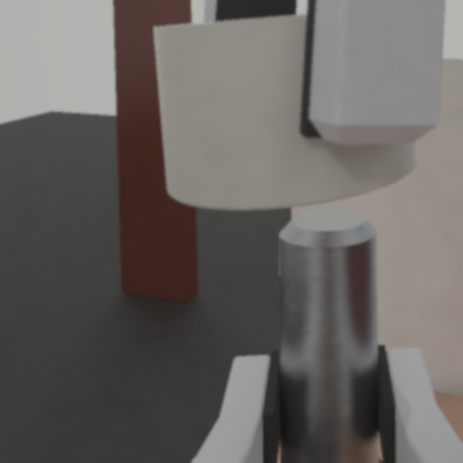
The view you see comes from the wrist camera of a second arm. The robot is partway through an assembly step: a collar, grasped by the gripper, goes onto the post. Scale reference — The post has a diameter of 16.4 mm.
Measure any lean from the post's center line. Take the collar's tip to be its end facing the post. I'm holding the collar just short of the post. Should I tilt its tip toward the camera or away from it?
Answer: Toward the camera.

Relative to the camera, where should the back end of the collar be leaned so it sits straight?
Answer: Away from the camera

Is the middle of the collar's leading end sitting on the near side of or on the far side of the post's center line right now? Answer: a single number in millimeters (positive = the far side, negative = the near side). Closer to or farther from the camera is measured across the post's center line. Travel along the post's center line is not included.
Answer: -32.1

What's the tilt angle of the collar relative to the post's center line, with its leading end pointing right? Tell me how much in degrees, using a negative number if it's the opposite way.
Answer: 4

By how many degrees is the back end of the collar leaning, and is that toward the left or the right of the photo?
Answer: 4°, toward the left.

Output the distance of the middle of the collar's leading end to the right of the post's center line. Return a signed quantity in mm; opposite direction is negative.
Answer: -4.6

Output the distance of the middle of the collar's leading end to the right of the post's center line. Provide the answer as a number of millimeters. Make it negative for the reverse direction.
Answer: -4.6
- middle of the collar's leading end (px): (295, 172)
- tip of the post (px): (328, 220)
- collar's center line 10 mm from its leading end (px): (289, 91)
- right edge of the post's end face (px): (365, 218)
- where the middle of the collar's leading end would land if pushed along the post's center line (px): (296, 293)
